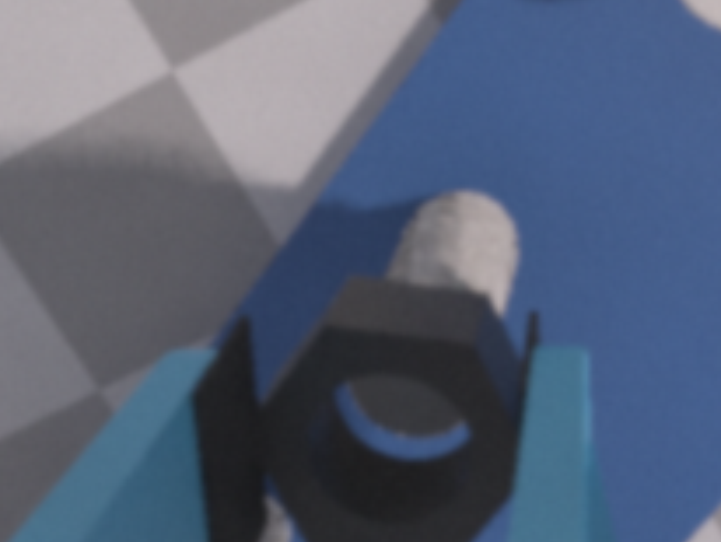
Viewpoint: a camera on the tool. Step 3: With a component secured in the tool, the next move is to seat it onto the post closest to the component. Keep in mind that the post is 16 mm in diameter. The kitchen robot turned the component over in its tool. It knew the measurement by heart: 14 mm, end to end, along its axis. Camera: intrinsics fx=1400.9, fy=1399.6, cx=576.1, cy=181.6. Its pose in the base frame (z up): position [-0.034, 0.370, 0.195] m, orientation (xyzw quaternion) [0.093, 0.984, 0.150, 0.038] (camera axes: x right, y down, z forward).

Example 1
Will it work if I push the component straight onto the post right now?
Yes. It's lined up and straight, so slide it straight on.

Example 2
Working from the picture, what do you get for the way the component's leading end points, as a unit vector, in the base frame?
[0.00, 0.00, -1.00]

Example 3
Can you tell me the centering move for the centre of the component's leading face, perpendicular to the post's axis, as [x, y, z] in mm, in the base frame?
[0.0, -0.1, 0.0]

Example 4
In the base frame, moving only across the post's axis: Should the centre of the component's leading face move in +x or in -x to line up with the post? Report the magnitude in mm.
0.0 mm
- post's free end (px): (414, 379)
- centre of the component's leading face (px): (410, 390)
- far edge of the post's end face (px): (394, 433)
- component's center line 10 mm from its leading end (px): (395, 433)
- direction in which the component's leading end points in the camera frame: [0.05, -0.30, 0.95]
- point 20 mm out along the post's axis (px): (382, 468)
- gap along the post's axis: 2.5 mm
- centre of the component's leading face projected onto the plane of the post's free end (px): (414, 380)
